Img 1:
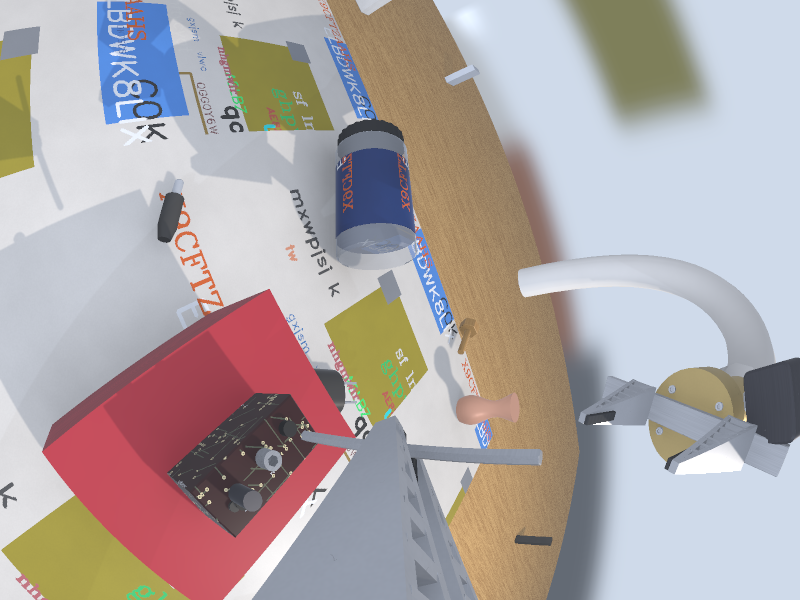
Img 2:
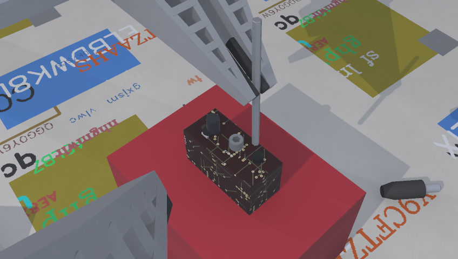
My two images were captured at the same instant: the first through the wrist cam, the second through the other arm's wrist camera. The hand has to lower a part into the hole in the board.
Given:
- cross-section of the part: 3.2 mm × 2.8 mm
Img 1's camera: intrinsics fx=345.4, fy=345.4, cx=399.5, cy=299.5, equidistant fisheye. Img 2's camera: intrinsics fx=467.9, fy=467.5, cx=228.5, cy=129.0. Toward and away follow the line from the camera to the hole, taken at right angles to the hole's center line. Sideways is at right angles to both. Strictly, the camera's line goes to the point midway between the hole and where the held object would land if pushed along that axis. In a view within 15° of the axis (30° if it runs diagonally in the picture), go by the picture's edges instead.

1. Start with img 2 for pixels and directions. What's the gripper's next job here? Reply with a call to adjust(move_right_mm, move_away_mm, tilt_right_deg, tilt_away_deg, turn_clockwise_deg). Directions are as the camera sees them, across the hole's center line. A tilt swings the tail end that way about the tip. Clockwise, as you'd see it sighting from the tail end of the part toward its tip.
adjust(-8.4, 6.4, 1, 1, 0)

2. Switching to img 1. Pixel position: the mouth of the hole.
(273,460)

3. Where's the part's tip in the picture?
(304,435)

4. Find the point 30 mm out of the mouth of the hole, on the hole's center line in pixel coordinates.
(347,480)

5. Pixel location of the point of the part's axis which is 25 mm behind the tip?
(371,446)

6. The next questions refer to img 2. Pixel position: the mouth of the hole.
(236,139)

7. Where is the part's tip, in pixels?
(255,143)

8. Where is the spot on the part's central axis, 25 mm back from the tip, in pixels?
(256,103)

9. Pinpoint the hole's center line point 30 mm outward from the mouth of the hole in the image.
(236,91)

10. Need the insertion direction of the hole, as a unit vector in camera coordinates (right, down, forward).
[0.01, 0.63, 0.77]

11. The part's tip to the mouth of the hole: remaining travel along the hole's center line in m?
0.0058 m

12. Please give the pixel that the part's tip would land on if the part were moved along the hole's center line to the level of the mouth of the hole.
(255,151)

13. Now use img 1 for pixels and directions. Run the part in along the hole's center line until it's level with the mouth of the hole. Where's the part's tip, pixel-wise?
(292,433)
